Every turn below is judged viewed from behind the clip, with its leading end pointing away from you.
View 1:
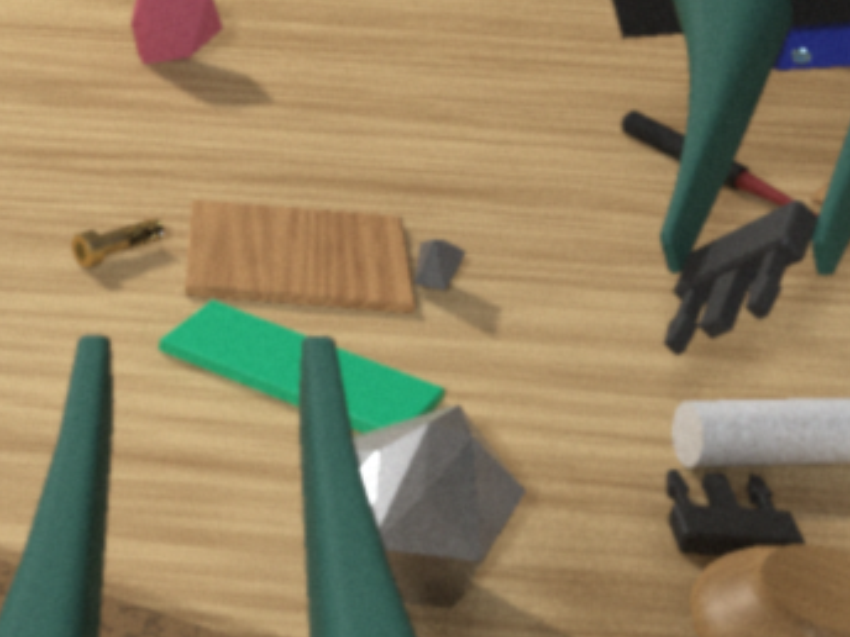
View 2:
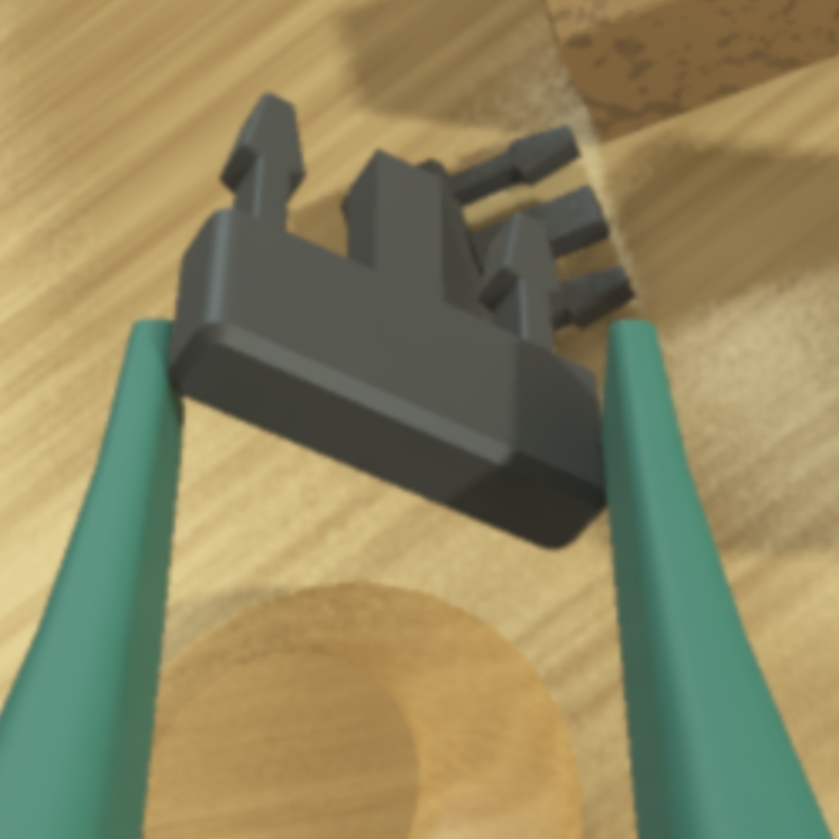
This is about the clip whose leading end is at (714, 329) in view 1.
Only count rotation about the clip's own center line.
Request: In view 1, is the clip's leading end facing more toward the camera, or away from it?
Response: toward
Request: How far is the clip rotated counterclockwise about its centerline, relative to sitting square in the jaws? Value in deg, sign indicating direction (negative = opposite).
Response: -30
